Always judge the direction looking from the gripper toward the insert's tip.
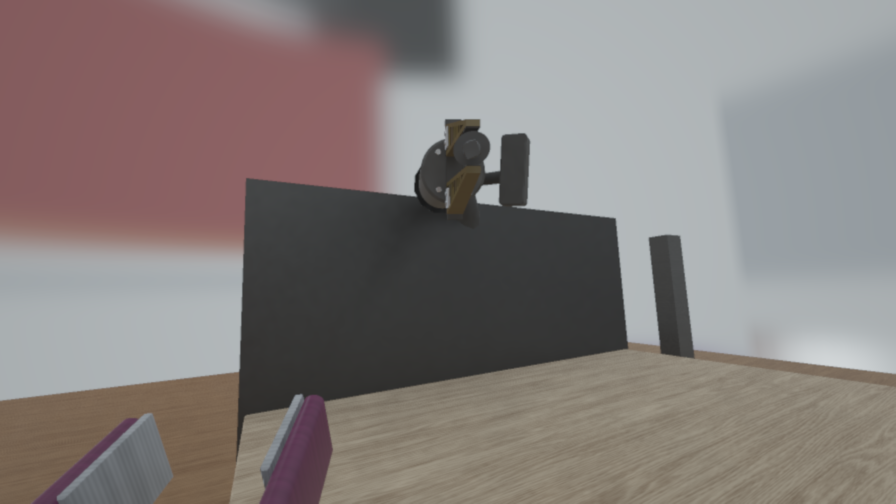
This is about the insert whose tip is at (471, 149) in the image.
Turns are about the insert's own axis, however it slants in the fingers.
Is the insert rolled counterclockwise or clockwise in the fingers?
clockwise

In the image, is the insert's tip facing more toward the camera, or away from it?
toward
